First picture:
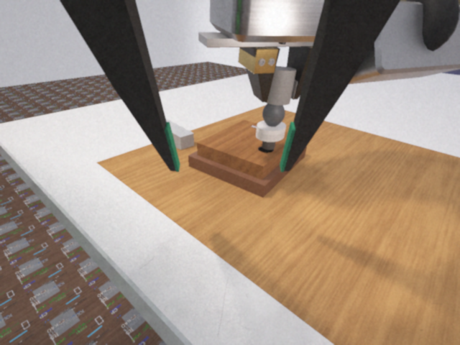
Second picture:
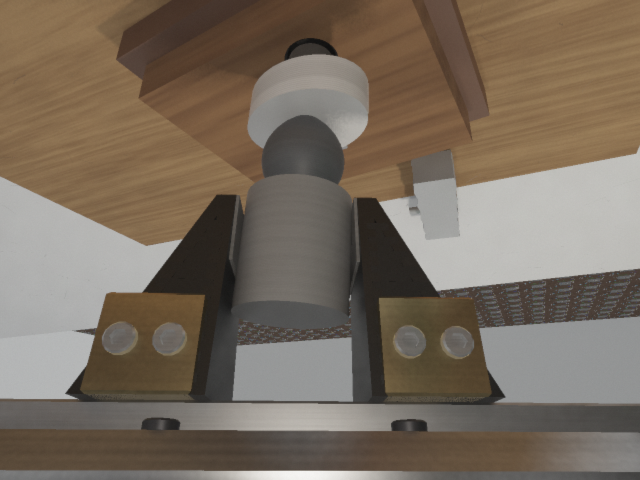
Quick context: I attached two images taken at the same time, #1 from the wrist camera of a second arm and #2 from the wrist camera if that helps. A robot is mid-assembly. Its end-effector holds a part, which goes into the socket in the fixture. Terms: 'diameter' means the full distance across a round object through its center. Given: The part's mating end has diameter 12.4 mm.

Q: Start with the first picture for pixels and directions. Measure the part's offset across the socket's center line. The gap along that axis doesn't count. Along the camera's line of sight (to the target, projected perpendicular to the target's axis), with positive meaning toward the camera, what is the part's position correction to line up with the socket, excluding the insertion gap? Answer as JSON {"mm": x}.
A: {"mm": -3}
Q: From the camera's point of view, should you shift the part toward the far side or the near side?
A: The far side
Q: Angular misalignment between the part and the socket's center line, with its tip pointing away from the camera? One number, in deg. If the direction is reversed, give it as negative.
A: -1
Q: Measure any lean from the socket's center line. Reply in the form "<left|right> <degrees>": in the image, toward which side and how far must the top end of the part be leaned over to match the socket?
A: left 2
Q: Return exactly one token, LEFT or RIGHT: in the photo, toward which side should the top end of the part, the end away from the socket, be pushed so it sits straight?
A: LEFT
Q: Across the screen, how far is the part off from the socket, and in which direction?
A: 2 mm to the right
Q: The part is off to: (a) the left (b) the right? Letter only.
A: b
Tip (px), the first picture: (268, 147)
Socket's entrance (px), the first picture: (265, 149)
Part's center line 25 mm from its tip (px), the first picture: (272, 122)
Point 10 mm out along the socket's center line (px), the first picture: (266, 139)
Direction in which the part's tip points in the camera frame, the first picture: [-0.07, 0.86, 0.50]
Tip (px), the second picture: (311, 60)
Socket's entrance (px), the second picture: (311, 60)
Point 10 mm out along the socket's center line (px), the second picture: (310, 87)
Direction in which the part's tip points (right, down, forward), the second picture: [0.05, -0.92, 0.40]
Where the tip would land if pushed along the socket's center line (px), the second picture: (311, 50)
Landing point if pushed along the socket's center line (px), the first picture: (267, 150)
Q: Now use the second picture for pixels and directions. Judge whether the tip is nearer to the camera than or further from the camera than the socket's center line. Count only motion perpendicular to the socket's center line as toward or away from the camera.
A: Nearer
